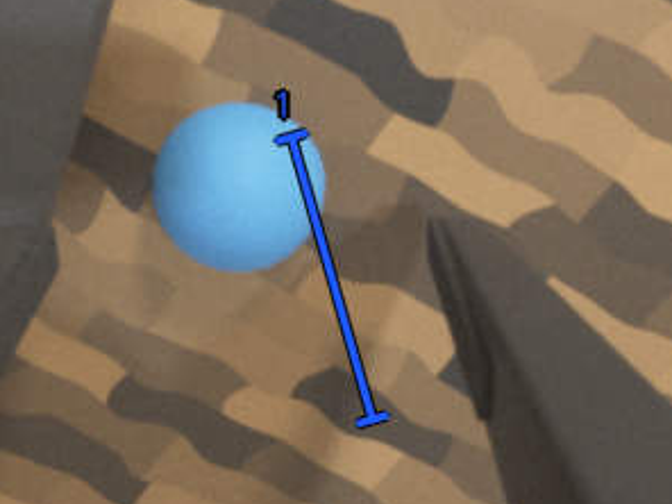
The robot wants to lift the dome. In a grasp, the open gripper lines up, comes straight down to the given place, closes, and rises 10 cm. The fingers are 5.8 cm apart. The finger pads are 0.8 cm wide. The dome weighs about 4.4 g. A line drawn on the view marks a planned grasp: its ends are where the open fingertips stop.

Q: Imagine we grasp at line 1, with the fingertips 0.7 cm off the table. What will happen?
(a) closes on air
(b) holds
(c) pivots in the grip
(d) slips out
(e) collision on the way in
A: e
